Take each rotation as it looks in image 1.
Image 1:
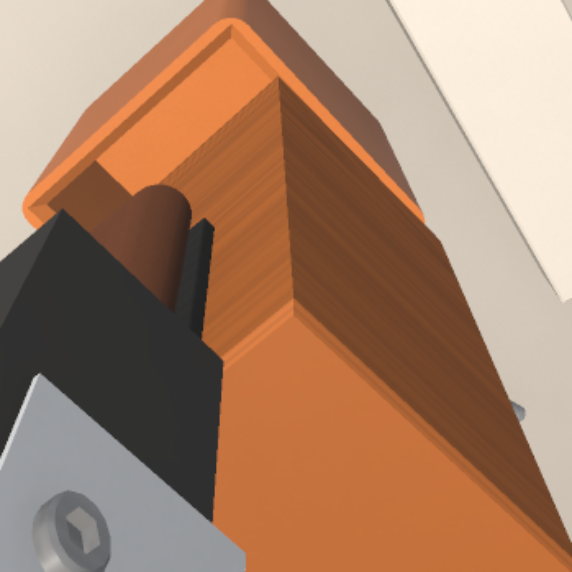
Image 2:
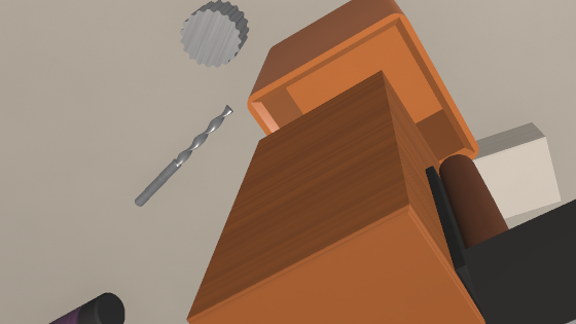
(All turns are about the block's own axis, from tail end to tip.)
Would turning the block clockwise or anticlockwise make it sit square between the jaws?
Clockwise
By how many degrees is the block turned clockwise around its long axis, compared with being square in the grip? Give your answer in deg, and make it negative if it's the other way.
-2
